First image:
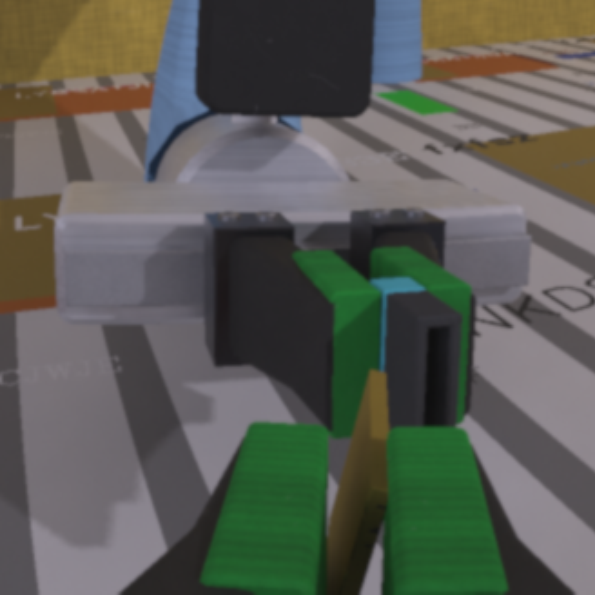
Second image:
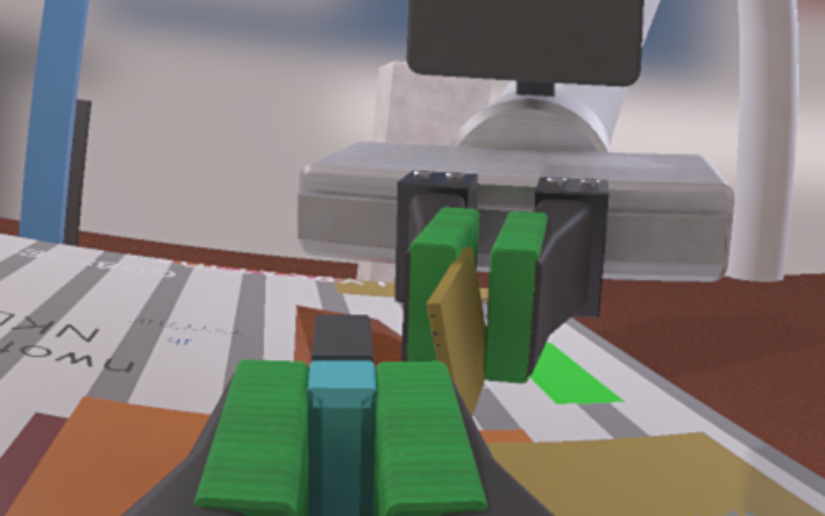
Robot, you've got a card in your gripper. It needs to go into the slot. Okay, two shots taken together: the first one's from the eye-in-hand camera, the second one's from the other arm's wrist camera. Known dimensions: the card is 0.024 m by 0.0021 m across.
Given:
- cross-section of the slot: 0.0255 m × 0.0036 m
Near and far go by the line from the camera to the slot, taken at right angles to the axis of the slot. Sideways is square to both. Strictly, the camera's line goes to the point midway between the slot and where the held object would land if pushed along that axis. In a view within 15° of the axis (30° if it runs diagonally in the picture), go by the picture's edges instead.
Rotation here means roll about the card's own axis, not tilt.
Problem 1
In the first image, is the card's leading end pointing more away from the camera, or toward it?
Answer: away
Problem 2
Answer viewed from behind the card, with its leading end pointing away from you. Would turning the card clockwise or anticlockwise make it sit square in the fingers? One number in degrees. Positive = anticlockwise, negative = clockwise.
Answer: 12
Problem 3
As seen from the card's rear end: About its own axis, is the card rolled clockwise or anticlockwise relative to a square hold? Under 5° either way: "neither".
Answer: clockwise
